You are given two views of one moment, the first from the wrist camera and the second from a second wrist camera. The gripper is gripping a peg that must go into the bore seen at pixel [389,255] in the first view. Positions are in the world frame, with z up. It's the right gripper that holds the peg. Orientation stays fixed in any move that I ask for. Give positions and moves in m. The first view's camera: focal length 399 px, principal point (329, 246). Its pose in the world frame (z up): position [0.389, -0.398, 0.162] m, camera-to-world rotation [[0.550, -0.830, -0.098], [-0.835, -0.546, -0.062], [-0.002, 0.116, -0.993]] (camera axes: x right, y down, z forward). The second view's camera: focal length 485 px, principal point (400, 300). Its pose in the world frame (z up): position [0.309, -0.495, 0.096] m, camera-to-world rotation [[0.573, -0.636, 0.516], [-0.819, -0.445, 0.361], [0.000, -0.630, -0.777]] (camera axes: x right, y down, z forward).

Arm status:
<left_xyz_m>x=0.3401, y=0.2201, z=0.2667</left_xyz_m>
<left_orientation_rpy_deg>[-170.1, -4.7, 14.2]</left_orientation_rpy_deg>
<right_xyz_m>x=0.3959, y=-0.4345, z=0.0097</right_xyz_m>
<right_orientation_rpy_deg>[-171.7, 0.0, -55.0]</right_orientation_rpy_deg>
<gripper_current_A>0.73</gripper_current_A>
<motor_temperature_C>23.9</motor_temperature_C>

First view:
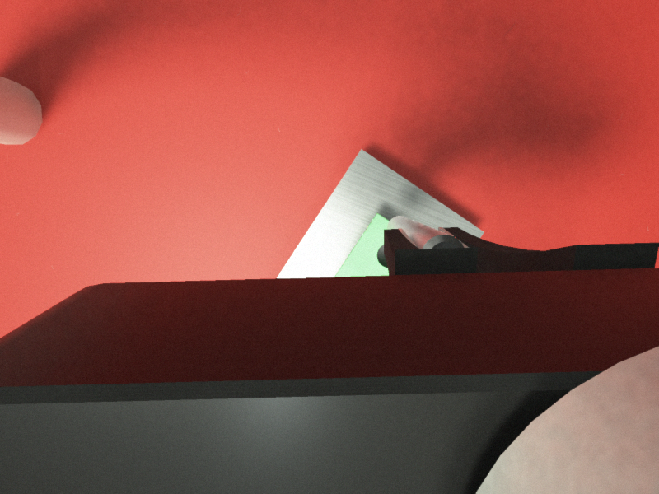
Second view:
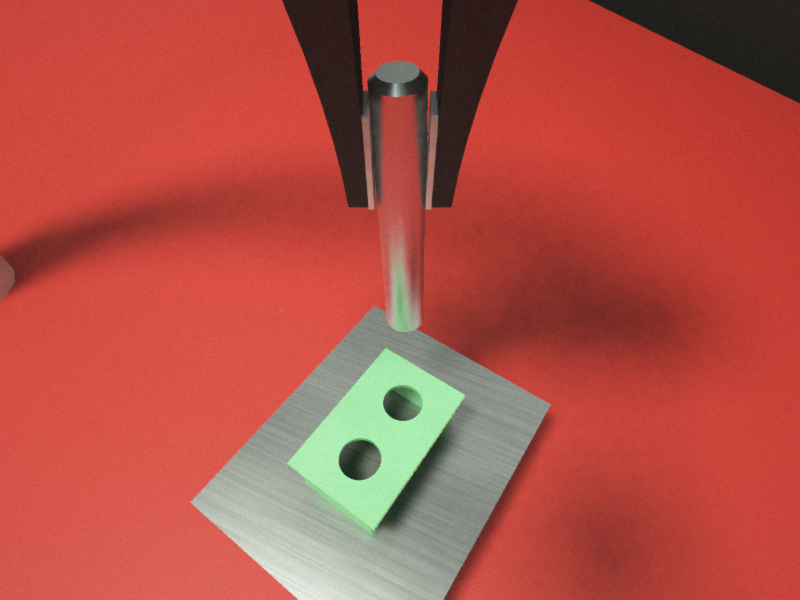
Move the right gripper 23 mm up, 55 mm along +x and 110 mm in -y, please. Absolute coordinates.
x=0.4509, y=-0.5445, z=0.0327
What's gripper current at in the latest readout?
0.73 A
